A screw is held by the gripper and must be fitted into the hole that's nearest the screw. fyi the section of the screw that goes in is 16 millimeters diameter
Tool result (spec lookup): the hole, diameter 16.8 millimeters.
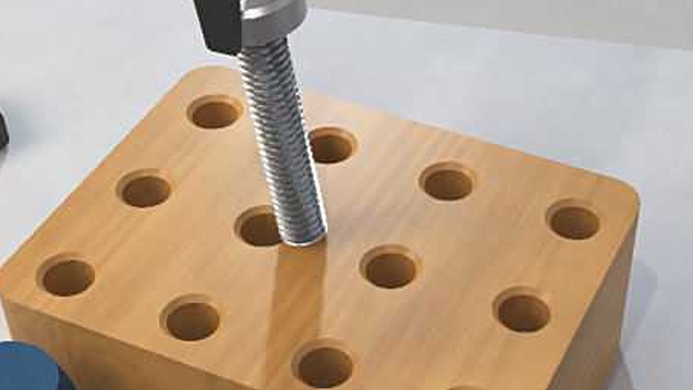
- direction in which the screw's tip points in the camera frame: [0.12, 0.73, 0.67]
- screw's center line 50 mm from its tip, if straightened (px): (294, 111)
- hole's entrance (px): (264, 225)
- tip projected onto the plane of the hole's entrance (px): (304, 234)
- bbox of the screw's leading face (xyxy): [282, 218, 325, 246]

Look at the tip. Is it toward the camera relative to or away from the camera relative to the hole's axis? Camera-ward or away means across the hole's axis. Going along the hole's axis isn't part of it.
toward

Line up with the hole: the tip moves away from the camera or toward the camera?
away
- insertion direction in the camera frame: [0.00, 0.70, 0.71]

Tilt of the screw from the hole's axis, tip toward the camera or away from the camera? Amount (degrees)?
toward, 3°

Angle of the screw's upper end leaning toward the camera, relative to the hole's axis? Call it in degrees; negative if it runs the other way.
-3
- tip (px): (303, 232)

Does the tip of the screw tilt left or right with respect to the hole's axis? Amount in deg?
right, 6°
